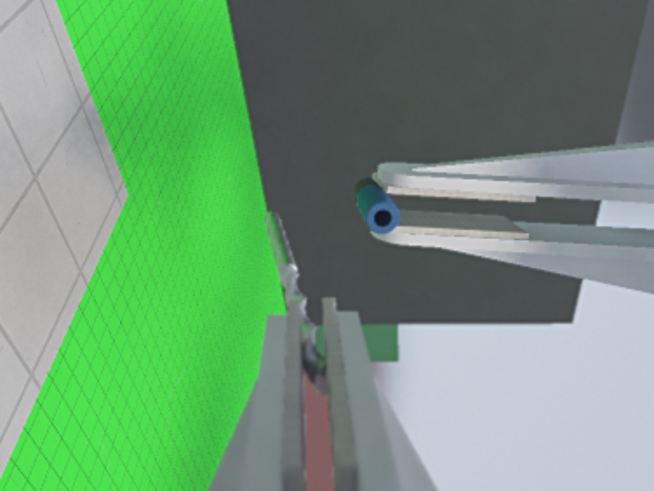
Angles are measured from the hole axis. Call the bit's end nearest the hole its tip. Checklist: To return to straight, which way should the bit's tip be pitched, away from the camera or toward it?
The tip should be pitched 7° away from the camera.
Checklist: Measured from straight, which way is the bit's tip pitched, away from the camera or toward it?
The tip is pitched 7° toward the camera.
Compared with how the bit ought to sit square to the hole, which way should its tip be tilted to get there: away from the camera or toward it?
Away from the camera
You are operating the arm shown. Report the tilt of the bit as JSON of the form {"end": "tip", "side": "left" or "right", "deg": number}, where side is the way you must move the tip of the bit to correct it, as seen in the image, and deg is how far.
{"end": "tip", "side": "right", "deg": 5}
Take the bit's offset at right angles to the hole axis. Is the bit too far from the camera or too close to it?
Too close to the camera, by 8.6 mm.
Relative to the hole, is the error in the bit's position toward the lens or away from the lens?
Toward the lens
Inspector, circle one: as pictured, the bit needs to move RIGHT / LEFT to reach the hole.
Right
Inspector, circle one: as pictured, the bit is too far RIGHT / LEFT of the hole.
Left
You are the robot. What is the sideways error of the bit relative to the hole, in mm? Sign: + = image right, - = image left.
-25.3 mm
